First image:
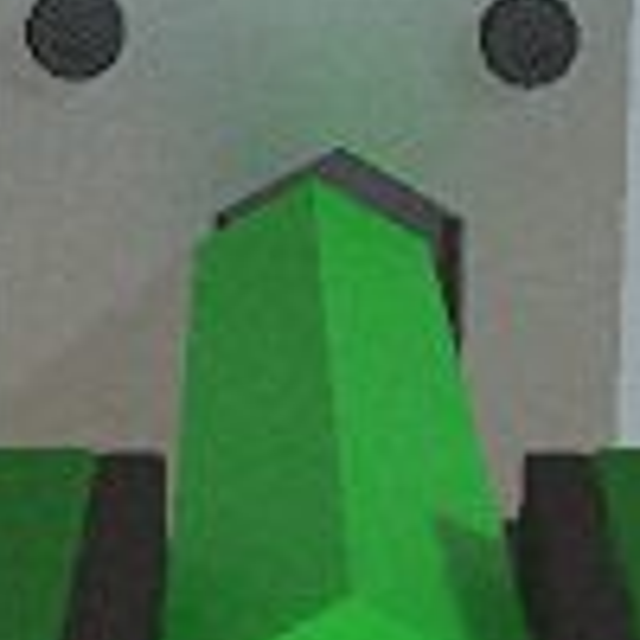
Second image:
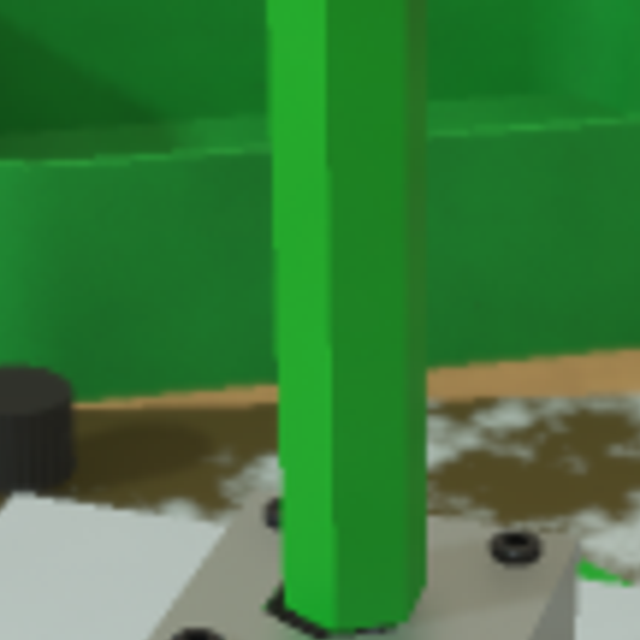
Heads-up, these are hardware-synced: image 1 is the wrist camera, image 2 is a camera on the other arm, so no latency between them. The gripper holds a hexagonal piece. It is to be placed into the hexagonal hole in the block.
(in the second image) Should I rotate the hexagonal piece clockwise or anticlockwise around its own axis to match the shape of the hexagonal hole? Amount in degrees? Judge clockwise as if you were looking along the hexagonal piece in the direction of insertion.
clockwise, 1°
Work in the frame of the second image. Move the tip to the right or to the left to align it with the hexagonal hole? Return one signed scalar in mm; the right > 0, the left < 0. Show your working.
Tip at [355, 596], hexagonal hole at [339, 602]
Gap along the axis ≈ 0.4 mm
Pushed straight in, it lands at [355, 599]
Its miss has a component of 15.9 px to the right
Scale that way ≈ 10.14 px/mm
Offset = 15.9 / 10.14 = 1.6 mm
Answer: -1.6
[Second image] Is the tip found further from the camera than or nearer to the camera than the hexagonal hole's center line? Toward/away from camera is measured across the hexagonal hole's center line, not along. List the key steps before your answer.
Tip at [355, 596], hexagonal hole at [339, 602]
Gap along the axis ≈ 0.4 mm
Pushed straight in, it lands at [355, 599]
Its miss has a component of 2.9 px further from the camera
Scale that way ≈ 4.87 px/mm
Offset = 2.9 / 4.87 = 0.6 mm
Answer: further
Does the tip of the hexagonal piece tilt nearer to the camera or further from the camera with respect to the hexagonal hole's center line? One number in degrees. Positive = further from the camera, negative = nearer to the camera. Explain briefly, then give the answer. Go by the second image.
Tip at [355, 596]
50 mm back along its center line: [349, 113]
If it were straight, that would be at [362, 108]
The difference has a component of 5.2 px nearer to the camera
At about 3.96 px/mm, that's 5.2 / 3.96 = 1.3 mm
Its back end leans asin(1.3 / 50) = 1° that way, so its tip points further from the camera
Answer: 1
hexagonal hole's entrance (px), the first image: [337, 290]
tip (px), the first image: [312, 309]
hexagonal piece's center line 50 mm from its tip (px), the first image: [328, 524]
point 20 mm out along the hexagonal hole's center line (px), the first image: [339, 374]
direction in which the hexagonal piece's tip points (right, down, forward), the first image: [-0.02, -0.23, 0.97]
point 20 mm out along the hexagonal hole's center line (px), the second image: [341, 417]
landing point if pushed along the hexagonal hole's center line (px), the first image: [312, 308]
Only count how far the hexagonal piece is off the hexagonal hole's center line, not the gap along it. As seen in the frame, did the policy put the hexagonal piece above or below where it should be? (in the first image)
Below
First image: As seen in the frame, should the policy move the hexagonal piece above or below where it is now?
Above
